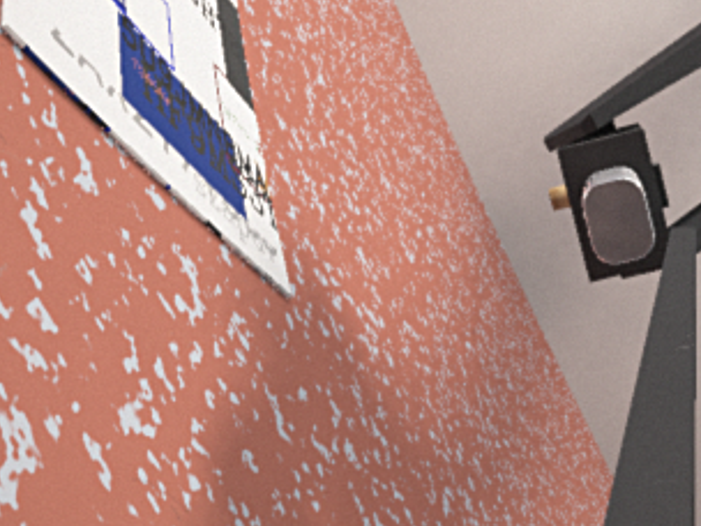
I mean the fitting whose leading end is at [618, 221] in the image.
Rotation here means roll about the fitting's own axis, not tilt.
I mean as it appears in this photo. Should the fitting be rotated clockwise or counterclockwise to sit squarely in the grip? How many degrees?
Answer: Counterclockwise, 16°
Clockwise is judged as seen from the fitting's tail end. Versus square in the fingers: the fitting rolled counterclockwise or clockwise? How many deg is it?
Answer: Counterclockwise, 16°
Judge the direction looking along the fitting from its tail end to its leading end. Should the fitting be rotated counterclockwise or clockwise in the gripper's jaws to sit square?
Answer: Clockwise
